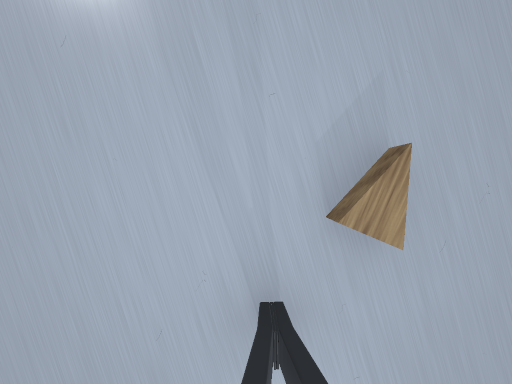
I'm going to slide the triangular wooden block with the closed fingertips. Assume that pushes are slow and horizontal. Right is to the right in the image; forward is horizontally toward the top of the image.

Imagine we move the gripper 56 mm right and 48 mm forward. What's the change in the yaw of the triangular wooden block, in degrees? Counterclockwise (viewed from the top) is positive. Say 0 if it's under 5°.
29

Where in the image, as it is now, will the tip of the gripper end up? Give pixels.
[381, 224]

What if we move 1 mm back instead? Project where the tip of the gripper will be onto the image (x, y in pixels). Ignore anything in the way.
[271, 319]
